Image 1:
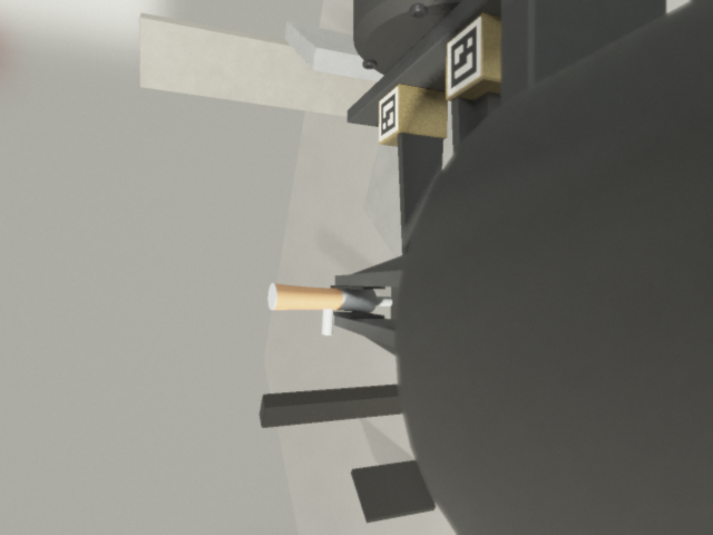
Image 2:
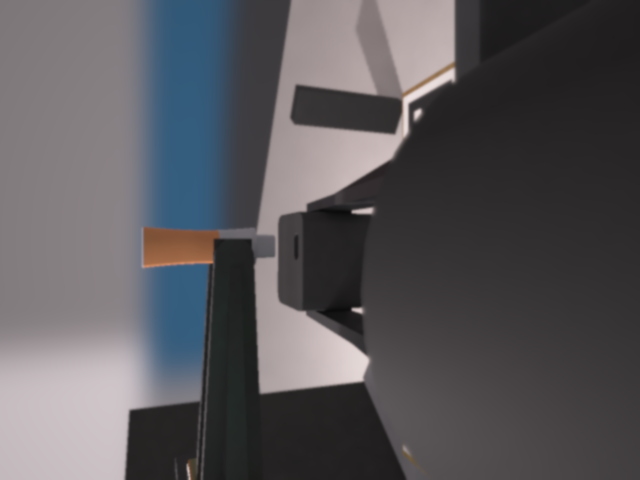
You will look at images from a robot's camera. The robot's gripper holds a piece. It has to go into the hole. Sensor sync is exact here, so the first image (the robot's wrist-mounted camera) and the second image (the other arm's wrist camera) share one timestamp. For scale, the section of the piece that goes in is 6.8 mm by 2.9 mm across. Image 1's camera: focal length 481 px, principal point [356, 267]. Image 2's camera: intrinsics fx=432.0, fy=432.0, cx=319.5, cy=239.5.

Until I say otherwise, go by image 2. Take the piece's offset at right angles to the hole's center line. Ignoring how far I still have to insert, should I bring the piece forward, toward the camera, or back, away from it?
I should bring it forward.
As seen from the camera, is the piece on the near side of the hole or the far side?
far
